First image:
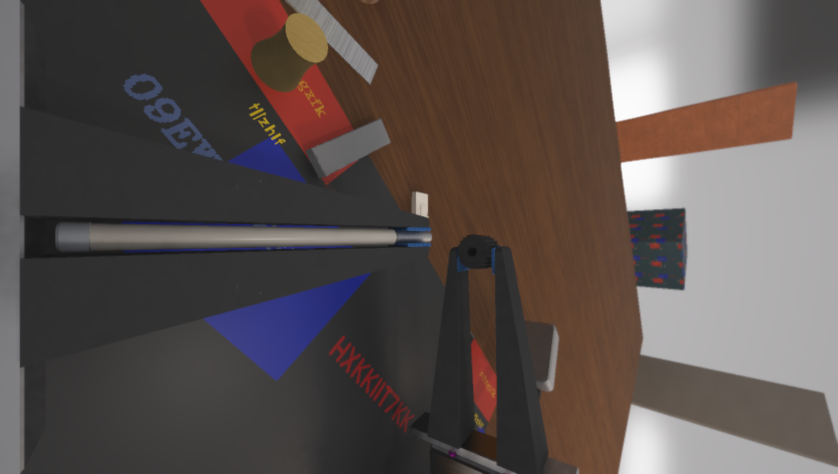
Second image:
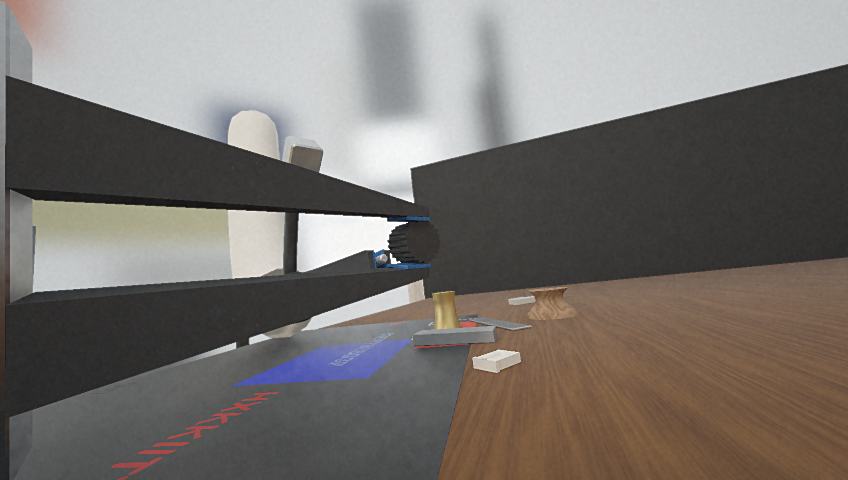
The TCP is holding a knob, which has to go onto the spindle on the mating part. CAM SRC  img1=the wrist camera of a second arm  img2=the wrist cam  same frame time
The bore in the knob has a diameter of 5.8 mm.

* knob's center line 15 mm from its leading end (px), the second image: (421, 241)
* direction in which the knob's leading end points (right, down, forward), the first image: [-0.62, -0.05, -0.78]
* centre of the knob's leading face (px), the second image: (404, 244)
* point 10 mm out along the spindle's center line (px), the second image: (393, 254)
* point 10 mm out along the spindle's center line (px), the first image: (443, 236)
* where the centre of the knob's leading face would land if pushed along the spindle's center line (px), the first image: (429, 253)
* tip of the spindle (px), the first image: (429, 236)
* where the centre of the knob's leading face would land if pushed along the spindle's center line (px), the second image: (372, 258)
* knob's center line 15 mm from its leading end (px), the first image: (484, 252)
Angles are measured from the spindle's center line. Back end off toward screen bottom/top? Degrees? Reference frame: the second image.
Toward screen bottom, 9°
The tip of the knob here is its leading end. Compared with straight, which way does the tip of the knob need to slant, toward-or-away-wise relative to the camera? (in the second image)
Toward the camera
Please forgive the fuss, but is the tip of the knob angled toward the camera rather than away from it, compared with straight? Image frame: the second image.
No
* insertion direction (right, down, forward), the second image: [-0.61, 0.27, 0.75]
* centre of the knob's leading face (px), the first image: (472, 251)
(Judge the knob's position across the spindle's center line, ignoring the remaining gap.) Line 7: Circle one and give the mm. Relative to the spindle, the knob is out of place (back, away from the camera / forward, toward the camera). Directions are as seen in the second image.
Forward, toward the camera, 7.9 mm
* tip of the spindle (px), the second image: (384, 258)
